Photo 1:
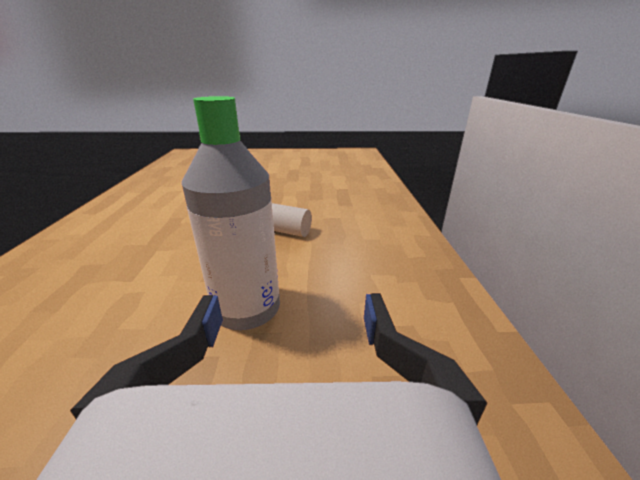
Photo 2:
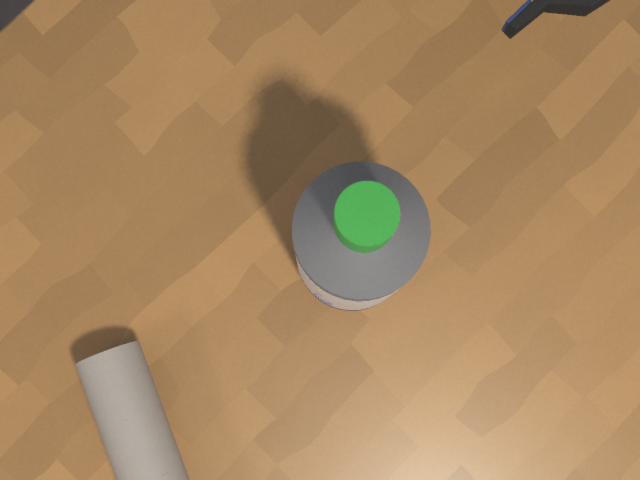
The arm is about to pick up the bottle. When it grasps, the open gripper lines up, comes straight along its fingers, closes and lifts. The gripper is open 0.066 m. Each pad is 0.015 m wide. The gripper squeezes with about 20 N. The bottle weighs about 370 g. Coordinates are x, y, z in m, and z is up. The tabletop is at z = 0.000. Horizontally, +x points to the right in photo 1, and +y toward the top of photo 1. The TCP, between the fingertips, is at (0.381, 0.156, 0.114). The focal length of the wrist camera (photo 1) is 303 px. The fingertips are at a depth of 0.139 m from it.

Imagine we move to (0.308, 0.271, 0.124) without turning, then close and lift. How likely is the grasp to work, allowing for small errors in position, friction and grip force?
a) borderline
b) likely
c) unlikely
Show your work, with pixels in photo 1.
Open fingertips: (166, 193) and (252, 193)
Their height above the table: 0.124 m
Way in: a finger hits the bottle at (251, 208).
Answer: c
